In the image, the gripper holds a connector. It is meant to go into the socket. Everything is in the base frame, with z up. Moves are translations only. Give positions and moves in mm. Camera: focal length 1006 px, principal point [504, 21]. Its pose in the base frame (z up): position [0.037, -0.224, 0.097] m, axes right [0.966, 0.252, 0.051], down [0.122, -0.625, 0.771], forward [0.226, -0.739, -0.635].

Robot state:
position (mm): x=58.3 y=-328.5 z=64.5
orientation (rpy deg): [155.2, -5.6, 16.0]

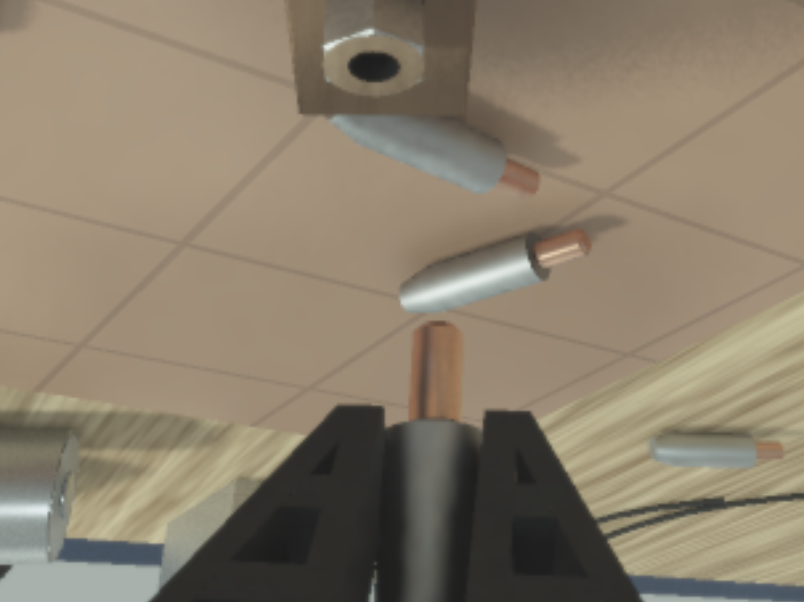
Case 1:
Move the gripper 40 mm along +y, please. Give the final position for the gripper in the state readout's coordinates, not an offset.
x=58.3 y=-288.5 z=64.5
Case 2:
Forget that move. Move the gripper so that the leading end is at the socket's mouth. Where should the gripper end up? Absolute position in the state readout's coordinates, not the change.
x=48.6 y=-316.6 z=39.1
